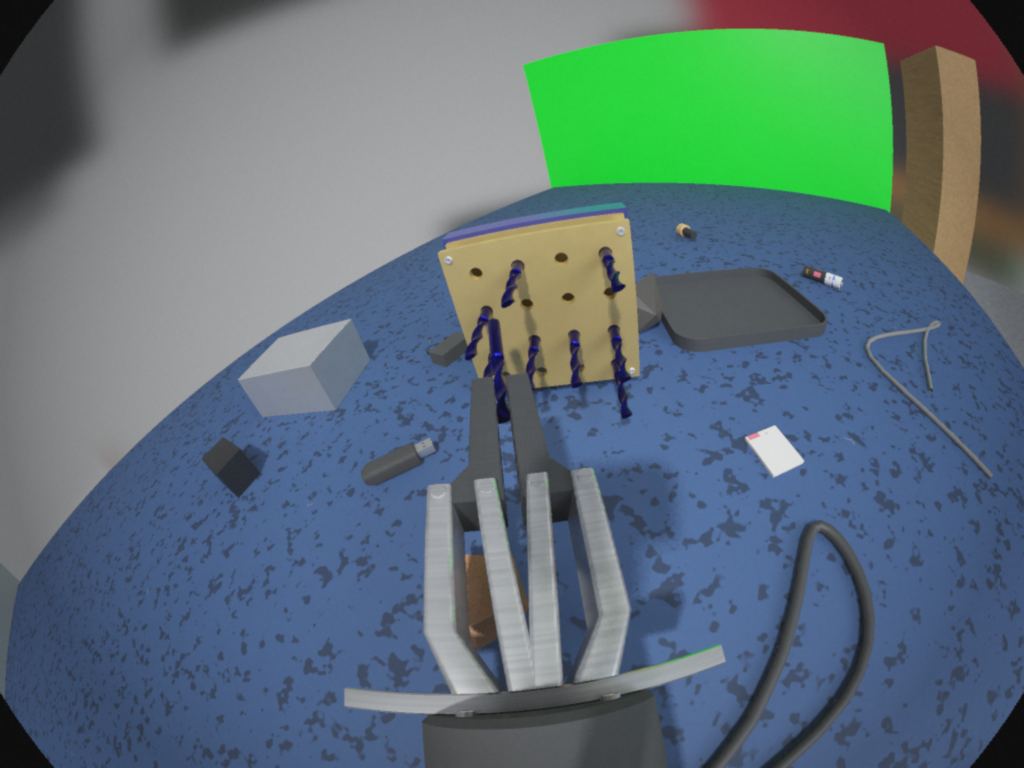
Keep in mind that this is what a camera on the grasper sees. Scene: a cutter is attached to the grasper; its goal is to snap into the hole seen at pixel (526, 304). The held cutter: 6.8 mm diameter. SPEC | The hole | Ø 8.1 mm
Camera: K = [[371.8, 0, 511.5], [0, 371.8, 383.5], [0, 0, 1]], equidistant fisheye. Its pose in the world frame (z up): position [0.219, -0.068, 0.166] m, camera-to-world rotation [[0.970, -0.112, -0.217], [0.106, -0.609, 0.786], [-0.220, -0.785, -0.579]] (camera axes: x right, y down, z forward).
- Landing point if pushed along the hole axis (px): (501, 298)
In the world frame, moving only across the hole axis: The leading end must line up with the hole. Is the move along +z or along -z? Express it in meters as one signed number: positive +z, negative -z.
-0.0066
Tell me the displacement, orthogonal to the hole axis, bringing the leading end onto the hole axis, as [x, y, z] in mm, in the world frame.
[14.6, 0.0, -6.6]
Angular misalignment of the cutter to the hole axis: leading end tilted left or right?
Left
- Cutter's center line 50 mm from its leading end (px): (500, 386)
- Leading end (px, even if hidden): (493, 322)
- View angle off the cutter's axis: 34 degrees
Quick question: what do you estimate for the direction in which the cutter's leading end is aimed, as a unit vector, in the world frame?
[-0.17, 0.98, 0.14]
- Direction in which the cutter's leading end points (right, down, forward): [-0.10, -0.68, 0.73]
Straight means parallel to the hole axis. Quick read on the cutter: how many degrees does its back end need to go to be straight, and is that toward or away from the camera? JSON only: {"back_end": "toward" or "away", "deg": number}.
{"back_end": "toward", "deg": 3}
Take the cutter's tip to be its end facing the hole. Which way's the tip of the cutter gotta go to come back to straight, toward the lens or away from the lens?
Away
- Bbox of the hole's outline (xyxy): [520, 298, 533, 310]
